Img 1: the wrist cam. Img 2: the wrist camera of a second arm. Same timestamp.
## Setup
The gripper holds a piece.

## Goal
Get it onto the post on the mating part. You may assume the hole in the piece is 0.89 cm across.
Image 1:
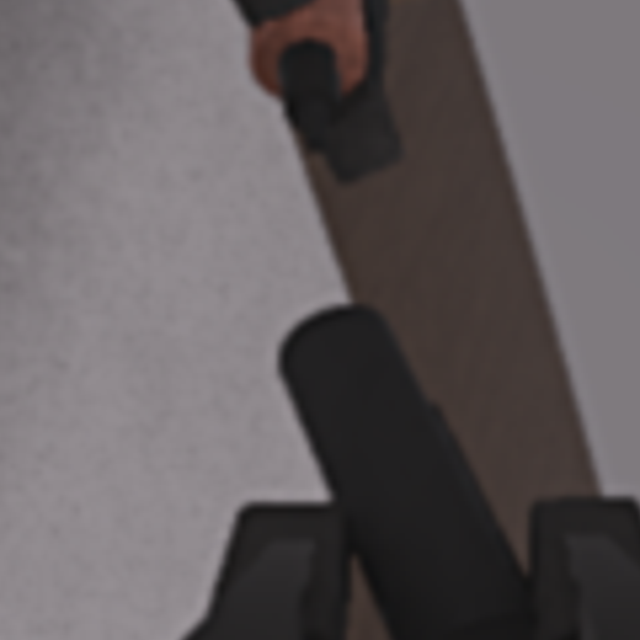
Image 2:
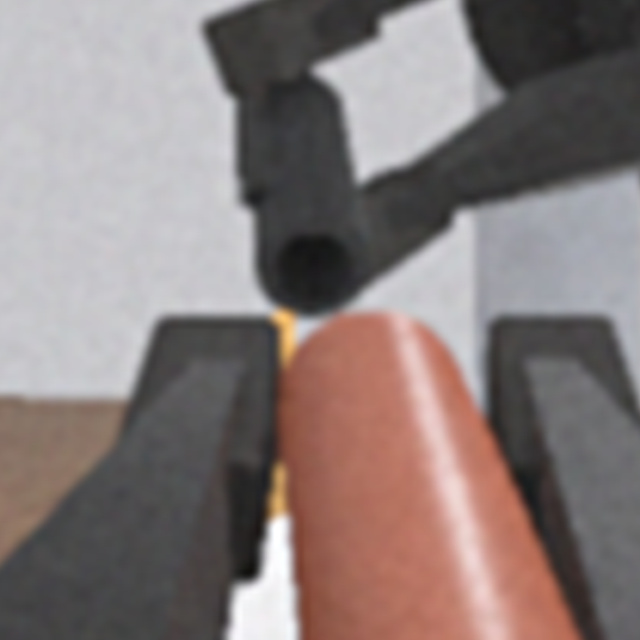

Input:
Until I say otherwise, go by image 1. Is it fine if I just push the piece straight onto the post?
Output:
No. Swing the piece's back end 14° left and 5° away from the camera, pivoting on its leading end. Move the piece 2.6 mm towards the camera. Then push it straight on.
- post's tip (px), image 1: (315, 145)
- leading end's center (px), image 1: (333, 348)
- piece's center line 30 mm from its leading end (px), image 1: (432, 561)
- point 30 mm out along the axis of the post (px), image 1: (333, 333)
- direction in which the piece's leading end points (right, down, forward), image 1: [-0.35, -0.69, 0.63]
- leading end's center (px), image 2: (313, 269)
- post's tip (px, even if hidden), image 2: (355, 339)
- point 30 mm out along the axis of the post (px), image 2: (335, 258)
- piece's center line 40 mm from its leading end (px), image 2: (296, 120)
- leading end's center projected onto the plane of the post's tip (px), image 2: (328, 351)
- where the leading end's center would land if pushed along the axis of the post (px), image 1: (316, 162)
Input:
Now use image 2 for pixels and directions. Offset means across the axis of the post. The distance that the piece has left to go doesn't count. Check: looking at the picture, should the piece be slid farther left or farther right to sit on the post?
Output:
Farther right
